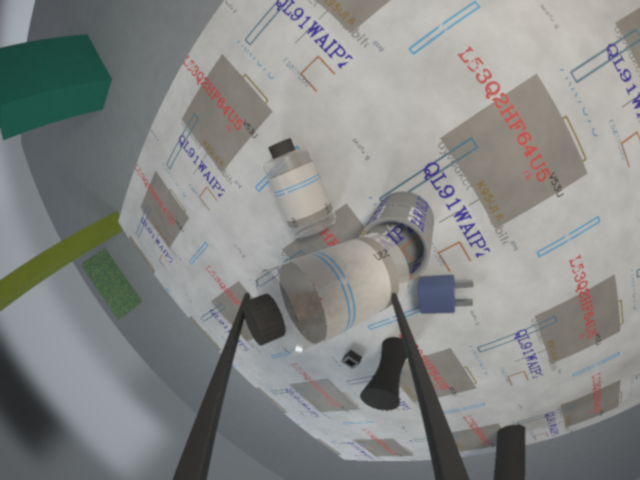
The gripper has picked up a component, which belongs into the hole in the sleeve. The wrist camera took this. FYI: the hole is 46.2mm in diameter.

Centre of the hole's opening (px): x=392, y=252
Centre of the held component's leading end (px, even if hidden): x=383, y=267
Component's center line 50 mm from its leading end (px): x=313, y=298
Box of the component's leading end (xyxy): [361, 235, 409, 298]
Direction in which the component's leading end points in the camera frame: [0.82, -0.26, 0.51]
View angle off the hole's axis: 31 deg
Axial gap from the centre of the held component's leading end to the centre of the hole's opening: 35 mm
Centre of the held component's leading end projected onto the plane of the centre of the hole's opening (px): x=393, y=241

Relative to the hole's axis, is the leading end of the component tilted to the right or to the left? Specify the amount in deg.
Right, 31 deg

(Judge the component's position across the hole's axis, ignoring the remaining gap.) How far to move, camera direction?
8 mm away from the camera.

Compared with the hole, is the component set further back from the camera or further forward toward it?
Further forward
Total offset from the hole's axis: 9 mm
